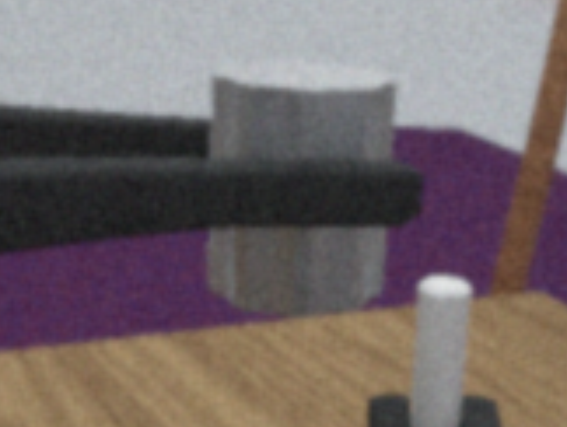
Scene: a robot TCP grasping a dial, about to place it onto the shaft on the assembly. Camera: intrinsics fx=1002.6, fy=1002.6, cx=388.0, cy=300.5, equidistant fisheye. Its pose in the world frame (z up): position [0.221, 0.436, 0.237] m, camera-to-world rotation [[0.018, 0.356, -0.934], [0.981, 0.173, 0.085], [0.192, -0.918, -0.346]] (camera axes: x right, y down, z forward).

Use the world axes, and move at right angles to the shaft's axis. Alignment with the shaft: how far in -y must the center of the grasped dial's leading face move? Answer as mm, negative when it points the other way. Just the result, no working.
-16.9
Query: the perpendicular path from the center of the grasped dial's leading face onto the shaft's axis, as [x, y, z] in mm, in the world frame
[-4.7, 16.9, 2.3]
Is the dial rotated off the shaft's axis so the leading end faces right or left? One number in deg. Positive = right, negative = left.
-1
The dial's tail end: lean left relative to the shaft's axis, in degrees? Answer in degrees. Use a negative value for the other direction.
-1
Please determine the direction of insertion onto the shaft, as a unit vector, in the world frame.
[0.02, 0.14, -0.99]
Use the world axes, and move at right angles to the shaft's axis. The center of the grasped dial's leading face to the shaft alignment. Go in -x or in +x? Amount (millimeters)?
-x, 4.7 mm
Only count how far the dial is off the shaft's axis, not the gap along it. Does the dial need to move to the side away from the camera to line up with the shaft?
Yes
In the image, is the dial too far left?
Yes
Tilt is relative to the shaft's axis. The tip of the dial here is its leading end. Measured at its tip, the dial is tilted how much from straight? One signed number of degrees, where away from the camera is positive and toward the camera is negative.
+2°
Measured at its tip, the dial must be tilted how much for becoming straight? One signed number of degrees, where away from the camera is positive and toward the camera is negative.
-2°
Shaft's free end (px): [445, 283]
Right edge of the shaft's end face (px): [466, 284]
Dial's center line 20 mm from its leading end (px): [303, 108]
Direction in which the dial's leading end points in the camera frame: [-0.07, 0.93, 0.37]
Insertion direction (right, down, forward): [-0.05, 0.94, 0.33]
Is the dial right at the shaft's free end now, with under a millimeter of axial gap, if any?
Yes
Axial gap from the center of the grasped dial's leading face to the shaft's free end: 0.5 mm
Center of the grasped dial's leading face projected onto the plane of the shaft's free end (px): [295, 290]
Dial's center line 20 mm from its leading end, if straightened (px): [300, 107]
